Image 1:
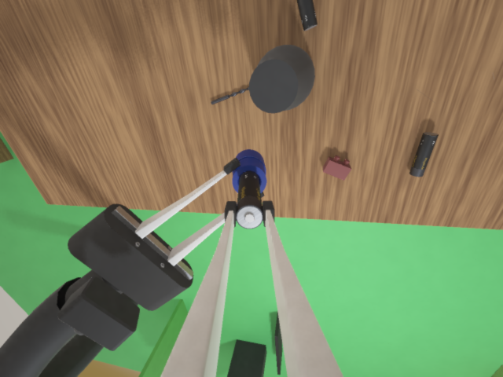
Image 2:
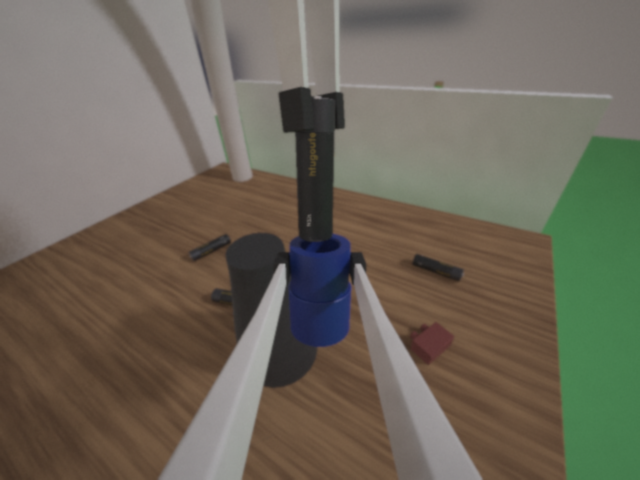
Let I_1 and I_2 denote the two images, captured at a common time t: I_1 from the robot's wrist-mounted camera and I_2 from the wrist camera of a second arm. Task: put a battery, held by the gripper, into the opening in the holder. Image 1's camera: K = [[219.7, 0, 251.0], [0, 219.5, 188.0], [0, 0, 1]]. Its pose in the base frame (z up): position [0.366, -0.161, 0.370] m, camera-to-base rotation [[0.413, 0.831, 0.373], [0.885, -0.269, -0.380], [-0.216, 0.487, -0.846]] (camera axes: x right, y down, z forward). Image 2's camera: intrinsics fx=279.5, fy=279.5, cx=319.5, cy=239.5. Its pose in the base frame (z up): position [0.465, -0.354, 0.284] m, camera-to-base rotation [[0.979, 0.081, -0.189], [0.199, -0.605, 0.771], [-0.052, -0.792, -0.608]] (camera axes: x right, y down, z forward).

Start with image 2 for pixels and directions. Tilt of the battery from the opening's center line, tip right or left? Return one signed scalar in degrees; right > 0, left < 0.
0
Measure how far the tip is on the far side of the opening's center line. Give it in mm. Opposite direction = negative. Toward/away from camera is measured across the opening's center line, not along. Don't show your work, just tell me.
1.4
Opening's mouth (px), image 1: [249, 181]
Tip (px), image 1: [249, 180]
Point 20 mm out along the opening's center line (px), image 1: [249, 190]
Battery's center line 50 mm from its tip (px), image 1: [249, 206]
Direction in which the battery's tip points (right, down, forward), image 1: [-0.01, -0.40, 0.91]
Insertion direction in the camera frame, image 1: [-0.01, -0.40, 0.91]
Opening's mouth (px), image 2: [319, 243]
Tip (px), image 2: [315, 235]
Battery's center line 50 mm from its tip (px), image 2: [314, 135]
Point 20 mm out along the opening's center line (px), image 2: [320, 207]
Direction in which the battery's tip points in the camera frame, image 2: [0.00, 0.92, 0.39]
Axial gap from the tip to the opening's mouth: 4.1 mm
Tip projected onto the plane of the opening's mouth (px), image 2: [315, 242]
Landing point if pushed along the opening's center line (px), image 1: [249, 179]
